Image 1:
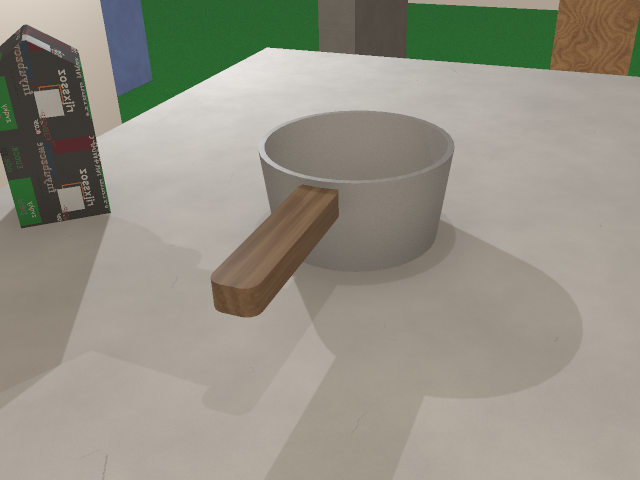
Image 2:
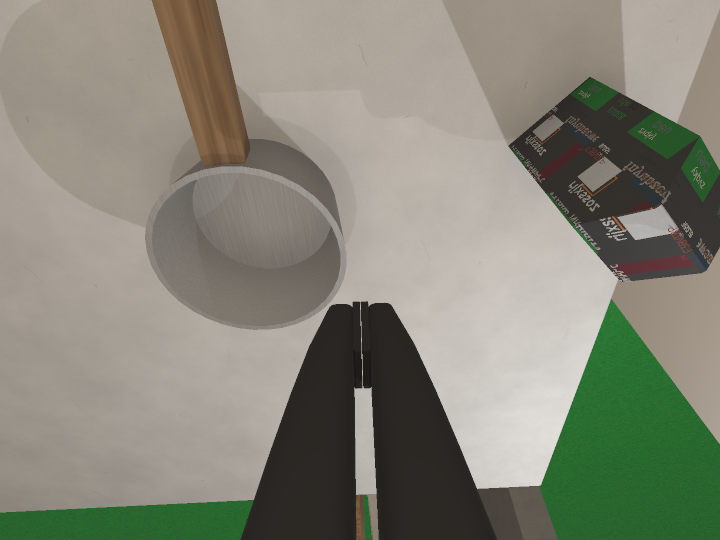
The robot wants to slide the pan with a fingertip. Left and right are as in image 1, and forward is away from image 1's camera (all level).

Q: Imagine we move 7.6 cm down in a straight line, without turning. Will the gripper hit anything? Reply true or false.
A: false
